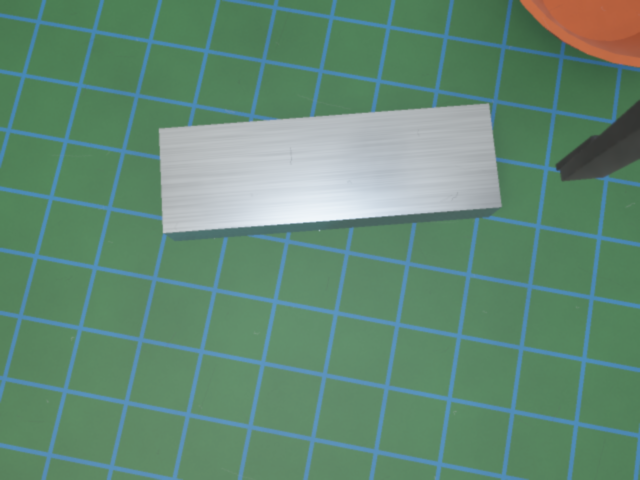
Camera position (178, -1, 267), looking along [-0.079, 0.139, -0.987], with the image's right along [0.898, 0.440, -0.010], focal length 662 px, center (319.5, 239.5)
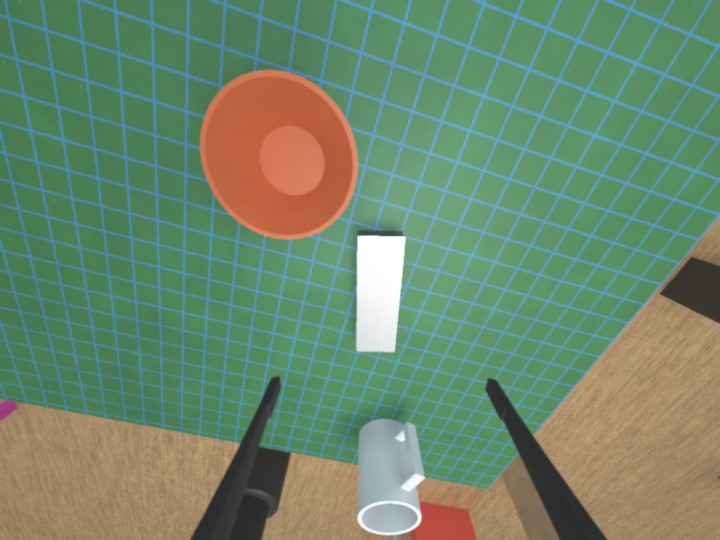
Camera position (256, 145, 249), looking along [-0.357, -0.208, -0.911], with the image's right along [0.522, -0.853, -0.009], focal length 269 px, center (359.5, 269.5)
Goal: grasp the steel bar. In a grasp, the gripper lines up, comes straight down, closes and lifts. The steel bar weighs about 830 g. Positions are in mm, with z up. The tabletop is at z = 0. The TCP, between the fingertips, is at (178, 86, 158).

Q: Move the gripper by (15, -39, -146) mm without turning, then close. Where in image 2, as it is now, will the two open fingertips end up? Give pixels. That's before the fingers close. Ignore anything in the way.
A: (366, 267) and (464, 268)

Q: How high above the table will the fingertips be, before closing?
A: 12 mm

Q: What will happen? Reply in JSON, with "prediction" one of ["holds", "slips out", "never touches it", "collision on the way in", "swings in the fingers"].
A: {"prediction": "collision on the way in"}

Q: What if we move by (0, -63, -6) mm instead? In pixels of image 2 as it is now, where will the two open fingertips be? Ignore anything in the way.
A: (392, 419) and (572, 421)

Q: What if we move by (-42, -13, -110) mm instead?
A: (308, 319) and (413, 320)

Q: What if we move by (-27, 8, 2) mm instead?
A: (241, 415) and (437, 417)

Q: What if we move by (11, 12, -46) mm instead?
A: (290, 300) and (450, 301)
